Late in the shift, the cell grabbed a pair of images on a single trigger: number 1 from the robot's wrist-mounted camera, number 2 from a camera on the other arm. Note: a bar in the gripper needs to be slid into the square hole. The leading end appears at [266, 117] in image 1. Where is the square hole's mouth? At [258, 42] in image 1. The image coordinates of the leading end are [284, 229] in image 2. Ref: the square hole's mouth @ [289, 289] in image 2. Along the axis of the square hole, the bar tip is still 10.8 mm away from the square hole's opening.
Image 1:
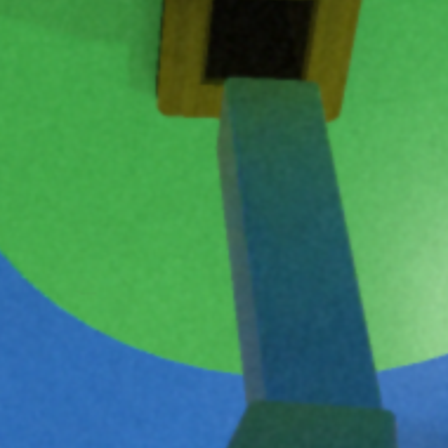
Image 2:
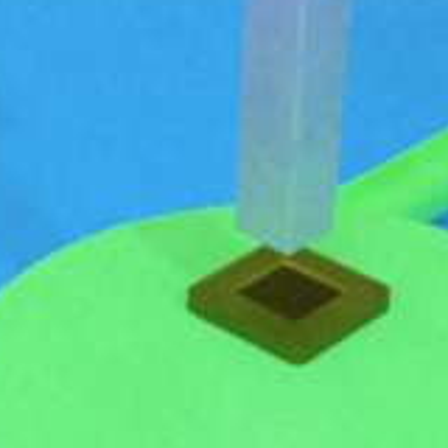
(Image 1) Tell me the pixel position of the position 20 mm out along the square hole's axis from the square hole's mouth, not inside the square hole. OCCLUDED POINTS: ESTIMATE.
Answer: [277, 156]
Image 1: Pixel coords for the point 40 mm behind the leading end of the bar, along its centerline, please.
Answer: [310, 395]
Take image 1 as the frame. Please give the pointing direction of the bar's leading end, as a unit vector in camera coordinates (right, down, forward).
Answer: [-0.10, -0.71, 0.69]
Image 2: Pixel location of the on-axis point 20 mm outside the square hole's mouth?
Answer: [297, 164]
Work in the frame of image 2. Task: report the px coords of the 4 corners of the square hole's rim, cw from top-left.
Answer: [234, 289], [284, 260], [344, 289], [294, 319]
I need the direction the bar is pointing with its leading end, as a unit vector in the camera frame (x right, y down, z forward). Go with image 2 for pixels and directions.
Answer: [-0.01, 0.84, 0.54]
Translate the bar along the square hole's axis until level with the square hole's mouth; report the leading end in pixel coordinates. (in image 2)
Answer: [280, 295]
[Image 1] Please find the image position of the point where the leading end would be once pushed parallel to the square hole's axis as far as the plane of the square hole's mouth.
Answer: [257, 58]
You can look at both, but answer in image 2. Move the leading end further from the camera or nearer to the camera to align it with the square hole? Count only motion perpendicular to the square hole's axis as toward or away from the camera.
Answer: Further
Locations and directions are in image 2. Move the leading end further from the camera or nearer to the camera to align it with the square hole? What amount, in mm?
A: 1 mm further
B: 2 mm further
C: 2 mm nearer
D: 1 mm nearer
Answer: B
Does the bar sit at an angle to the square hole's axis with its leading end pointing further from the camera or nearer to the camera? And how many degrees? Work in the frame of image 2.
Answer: 0 degrees
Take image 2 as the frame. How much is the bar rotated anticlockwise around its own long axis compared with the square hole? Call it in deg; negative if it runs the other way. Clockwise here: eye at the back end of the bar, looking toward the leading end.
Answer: -1
